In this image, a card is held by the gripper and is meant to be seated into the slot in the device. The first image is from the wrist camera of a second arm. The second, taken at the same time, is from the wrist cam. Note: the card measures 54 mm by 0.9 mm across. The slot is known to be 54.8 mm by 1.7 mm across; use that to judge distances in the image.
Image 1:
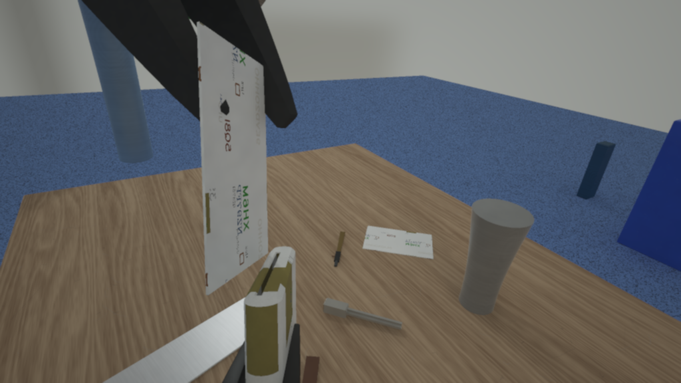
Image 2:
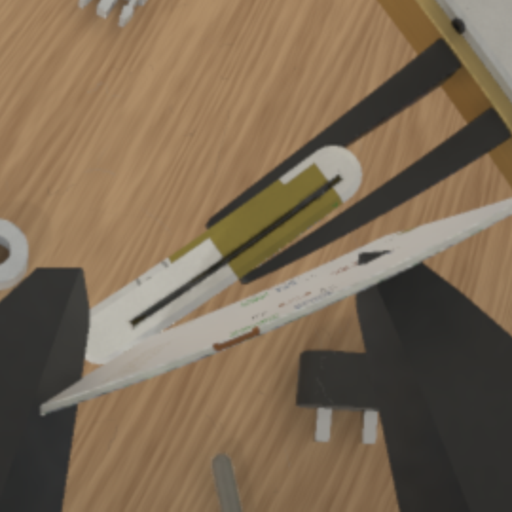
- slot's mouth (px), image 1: [270, 269]
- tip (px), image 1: [242, 270]
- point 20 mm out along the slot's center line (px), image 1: [269, 220]
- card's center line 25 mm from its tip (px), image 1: [241, 208]
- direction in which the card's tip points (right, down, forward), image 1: [0.00, 1.00, 0.09]
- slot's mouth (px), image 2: [237, 252]
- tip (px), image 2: [269, 290]
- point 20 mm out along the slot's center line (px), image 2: [234, 249]
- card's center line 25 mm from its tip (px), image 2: [272, 294]
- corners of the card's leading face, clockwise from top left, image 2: [156, 334], [379, 238], [381, 242], [157, 338]
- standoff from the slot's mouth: 0.2 mm
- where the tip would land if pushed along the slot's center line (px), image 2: [269, 290]
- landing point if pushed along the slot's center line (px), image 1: [242, 270]
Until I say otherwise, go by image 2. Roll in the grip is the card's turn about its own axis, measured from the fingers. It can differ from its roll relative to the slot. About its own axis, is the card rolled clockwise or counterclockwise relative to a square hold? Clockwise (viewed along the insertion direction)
counterclockwise
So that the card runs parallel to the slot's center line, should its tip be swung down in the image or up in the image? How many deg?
0°
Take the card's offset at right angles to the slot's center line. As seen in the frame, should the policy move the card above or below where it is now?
Above
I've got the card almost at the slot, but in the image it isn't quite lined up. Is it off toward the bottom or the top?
bottom
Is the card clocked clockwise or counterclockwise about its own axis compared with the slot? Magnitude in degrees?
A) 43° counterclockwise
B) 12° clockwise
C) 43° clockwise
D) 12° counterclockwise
B
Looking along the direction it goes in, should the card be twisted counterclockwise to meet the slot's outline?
Yes.
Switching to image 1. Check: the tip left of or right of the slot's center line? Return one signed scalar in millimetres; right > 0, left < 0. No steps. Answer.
-10.7
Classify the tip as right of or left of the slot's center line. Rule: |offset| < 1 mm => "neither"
left
